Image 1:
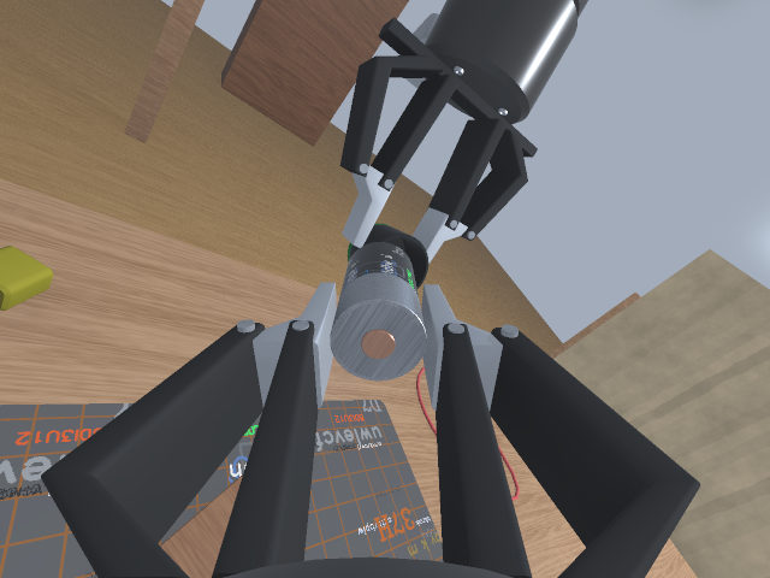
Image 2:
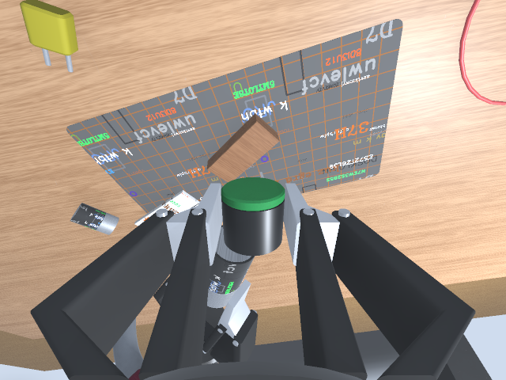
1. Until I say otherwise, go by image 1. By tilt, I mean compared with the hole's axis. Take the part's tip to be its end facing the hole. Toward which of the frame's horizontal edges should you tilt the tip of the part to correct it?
Toward the bottom edge

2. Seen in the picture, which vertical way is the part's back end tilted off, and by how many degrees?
Down, 4°

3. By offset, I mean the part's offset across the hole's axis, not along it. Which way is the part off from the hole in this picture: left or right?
left

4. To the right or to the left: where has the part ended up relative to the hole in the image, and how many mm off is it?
To the left, 13.8 mm

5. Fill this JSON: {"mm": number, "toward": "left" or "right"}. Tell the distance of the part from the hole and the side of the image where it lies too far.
{"mm": 13.8, "toward": "left"}

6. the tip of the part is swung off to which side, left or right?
right
